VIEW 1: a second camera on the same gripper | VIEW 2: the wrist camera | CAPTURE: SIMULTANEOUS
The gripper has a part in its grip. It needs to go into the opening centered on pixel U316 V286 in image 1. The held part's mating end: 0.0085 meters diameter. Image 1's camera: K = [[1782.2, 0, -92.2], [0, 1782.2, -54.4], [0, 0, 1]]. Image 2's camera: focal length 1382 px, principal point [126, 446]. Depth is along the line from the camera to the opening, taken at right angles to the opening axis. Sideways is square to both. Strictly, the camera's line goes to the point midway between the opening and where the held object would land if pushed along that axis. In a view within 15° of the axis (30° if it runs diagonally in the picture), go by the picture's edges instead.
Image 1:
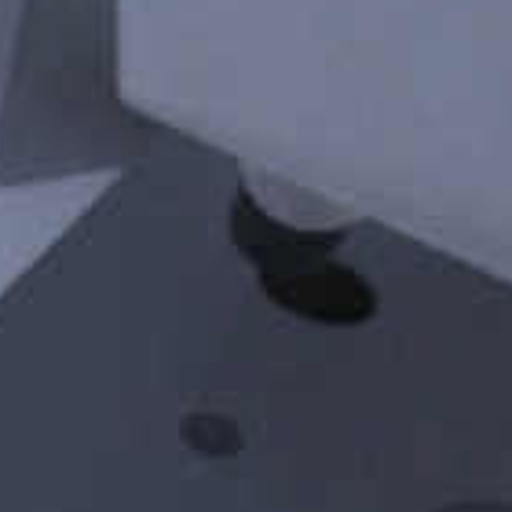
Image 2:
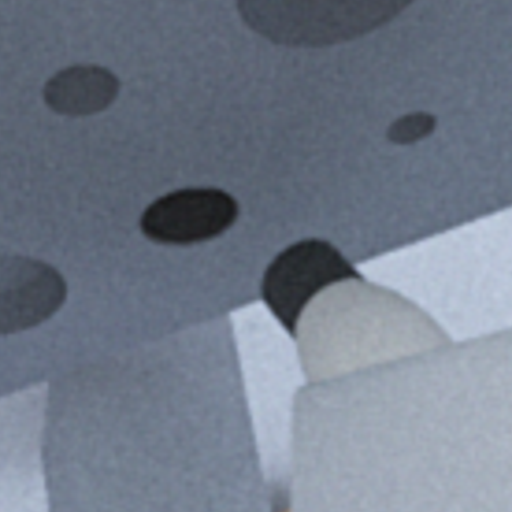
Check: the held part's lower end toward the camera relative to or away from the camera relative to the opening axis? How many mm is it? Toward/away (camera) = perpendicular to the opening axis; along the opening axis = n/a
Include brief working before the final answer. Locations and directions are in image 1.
Image 1: tip at [282, 229], opening at [316, 286]
Image 2: tip at [299, 275], opening at [189, 217]
Let g be the gap along the axis, d the offset away from image 1's camera, and s the offset to the right in image 1
s ≈ -3.6 mm
In image 1 it looks 3.2 mm out along the axis: 0.84 g + 0.54 d + 0.01 s = 3.2
In image 2 it looks 8.9 mm across the axis (right is positive): -0.88 d - 0.48 s = 8.9
Solving: g = 9.1 mm, d = -8.2 mm
Answer: Toward, 8.2 mm
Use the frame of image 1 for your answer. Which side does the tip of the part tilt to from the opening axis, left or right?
Left
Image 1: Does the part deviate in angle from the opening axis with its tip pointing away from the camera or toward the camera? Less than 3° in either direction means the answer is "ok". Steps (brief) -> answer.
If it were straight, the part would be seen about 58° from end-on
It's seen about 34° from end-on
Its back end leans 58 - 34 = 24° toward the camera, so its tip points away from the camera
Answer: Away
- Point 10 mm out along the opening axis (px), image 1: [347, 182]
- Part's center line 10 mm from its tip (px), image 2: [354, 338]
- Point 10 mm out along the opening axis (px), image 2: [206, 305]
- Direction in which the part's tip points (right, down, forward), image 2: [-0.41, -0.64, 0.66]
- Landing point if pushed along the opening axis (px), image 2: [280, 194]
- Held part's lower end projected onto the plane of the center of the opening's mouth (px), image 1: [254, 328]
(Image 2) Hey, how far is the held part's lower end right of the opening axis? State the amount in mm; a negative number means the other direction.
9.0
